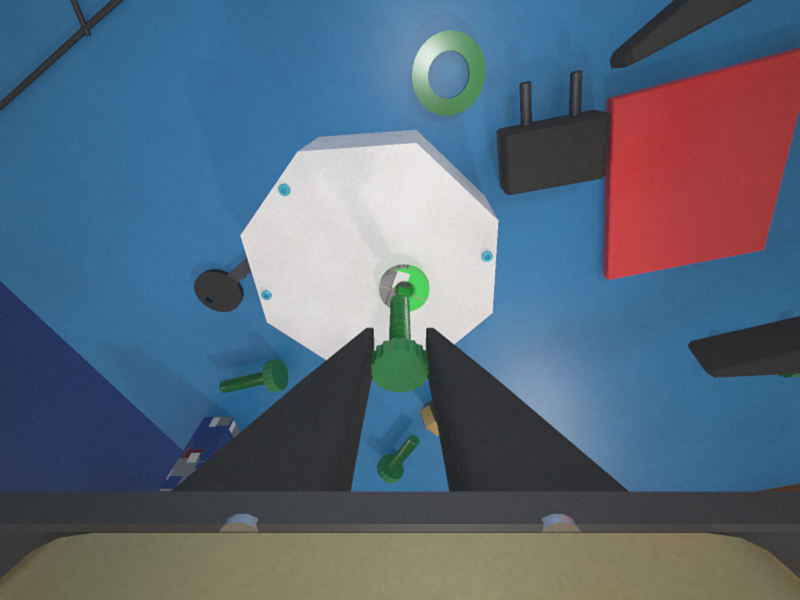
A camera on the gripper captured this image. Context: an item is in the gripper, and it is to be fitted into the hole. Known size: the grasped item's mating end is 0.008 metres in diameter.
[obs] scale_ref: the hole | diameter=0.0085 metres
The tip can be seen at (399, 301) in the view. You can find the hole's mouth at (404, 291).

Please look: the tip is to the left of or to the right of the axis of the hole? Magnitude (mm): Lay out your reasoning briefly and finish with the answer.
Tip at (399, 301), hole at (404, 291)
Gap along the axis ≈ 8.4 mm
Pushed straight in, it lands at (400, 290)
Its miss has a component of 3.6 px left
Scale that way ≈ 2.35 px/mm
Offset = 3.6 / 2.35 = 1.5 mm
=> 1.5 mm left
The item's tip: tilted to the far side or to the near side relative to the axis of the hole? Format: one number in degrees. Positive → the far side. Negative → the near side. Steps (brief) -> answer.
If it were straight, the item would be seen about 31° from end-on
It's seen about 36° from end-on
Its back end leans 36 - 31 = 5° to the far side, so its tip points to the near side
=> -5
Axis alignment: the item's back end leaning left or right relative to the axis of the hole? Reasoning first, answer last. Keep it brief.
Tip at (399, 301)
30 mm back along its center line: (399, 352)
If it were straight, that would be at (396, 347)
The difference has a component of 3.2 px right
At about 2.94 px/mm, that's 3.2 / 2.94 = 1.1 mm
Its back end leans asin(1.1 / 30) = 2° that way, so its tip points left
=> Right
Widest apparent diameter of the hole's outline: 20 px
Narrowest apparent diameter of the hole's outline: 17 px
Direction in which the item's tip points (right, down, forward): [0.00, -0.58, 0.81]
